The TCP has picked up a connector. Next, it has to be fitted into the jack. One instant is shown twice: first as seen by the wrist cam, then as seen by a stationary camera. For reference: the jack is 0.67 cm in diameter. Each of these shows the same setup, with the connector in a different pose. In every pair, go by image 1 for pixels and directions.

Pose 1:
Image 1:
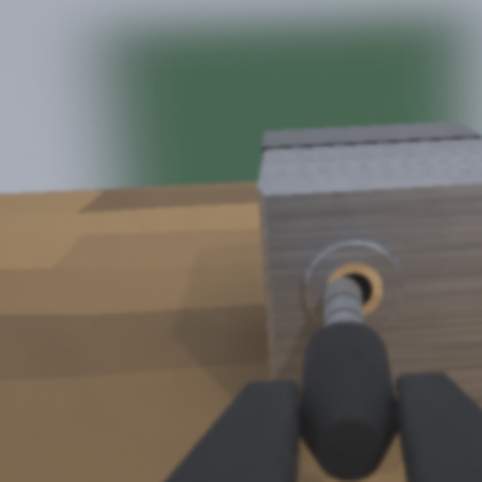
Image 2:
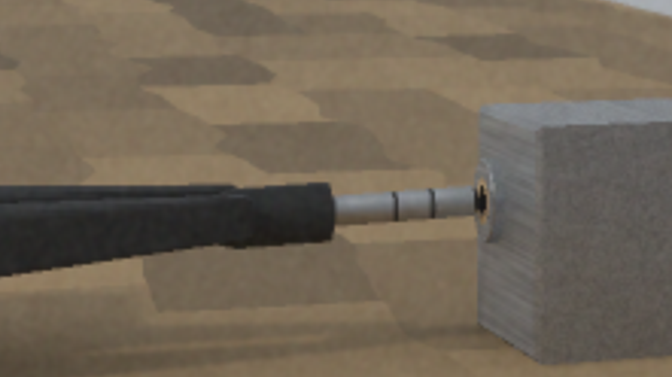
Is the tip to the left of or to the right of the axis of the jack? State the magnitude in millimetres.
Left, 2 mm
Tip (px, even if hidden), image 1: (342, 292)

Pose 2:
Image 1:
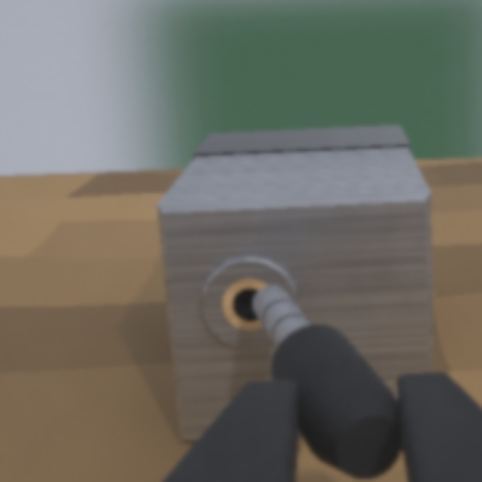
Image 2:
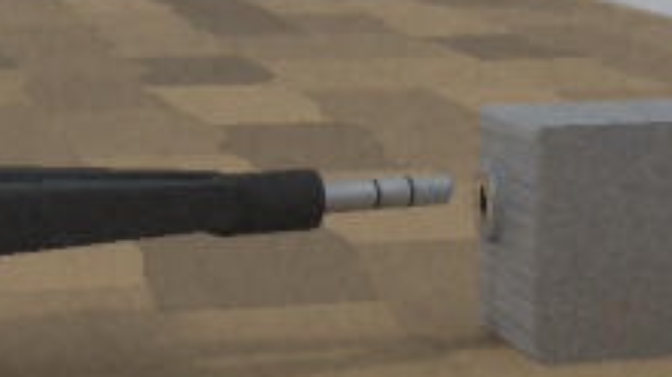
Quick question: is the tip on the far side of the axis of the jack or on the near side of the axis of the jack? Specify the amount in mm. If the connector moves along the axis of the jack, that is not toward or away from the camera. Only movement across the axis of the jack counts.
Near side, 5 mm
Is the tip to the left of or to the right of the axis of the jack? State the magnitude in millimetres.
Right, 3 mm
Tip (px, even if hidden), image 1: (269, 301)

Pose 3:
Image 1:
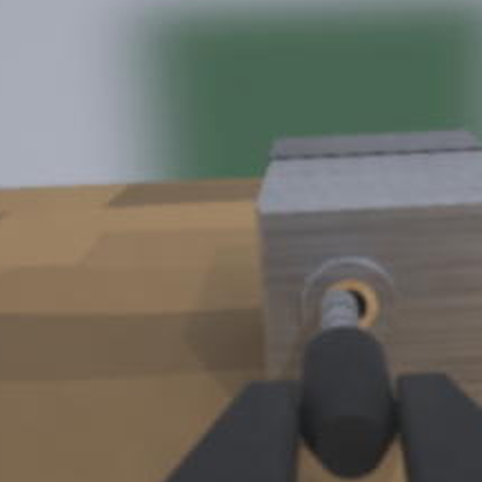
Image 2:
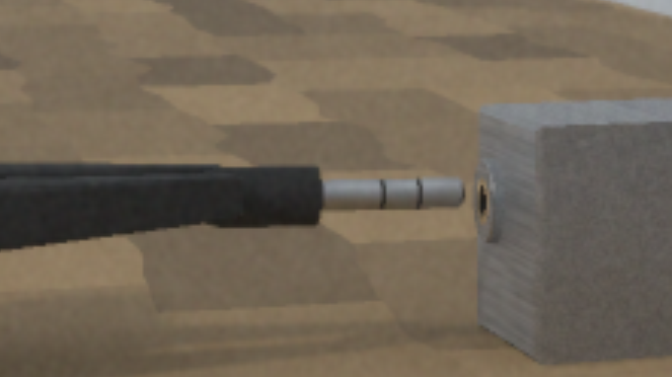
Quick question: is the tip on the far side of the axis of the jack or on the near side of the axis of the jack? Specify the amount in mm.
Near side, 2 mm
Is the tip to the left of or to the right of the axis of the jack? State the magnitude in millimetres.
Left, 2 mm
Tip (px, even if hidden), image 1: (338, 305)

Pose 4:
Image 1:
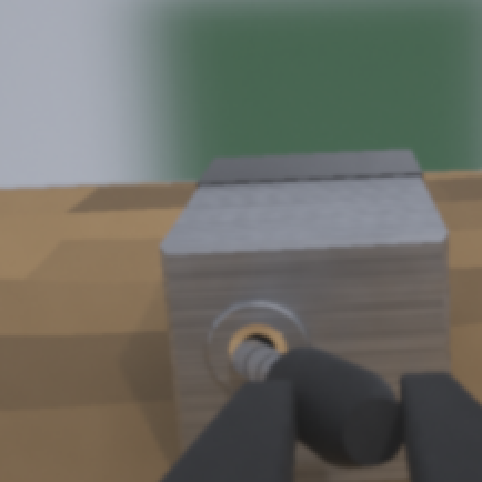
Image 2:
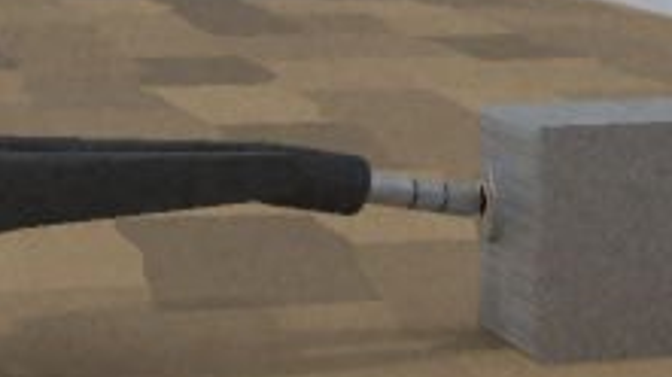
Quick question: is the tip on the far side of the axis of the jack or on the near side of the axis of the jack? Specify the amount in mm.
Far side, 1 mm
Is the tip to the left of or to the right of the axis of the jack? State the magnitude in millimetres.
Left, 1 mm
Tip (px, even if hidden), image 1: (248, 356)
